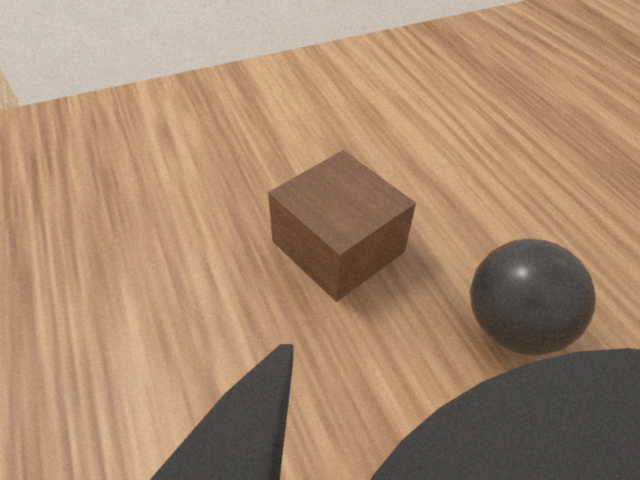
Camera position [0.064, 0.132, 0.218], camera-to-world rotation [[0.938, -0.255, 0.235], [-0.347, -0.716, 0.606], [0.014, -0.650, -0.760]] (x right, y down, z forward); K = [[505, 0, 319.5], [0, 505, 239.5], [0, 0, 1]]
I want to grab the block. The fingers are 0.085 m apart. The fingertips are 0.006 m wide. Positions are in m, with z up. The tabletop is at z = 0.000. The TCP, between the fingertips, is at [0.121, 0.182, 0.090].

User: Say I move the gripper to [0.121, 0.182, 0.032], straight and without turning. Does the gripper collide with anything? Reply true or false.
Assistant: false
